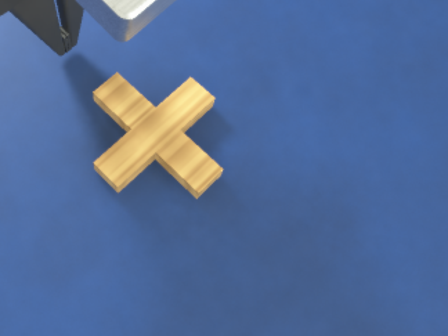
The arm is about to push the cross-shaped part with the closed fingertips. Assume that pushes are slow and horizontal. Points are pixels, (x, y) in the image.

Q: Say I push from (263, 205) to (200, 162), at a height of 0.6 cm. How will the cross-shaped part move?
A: It slides along with almost no turn.
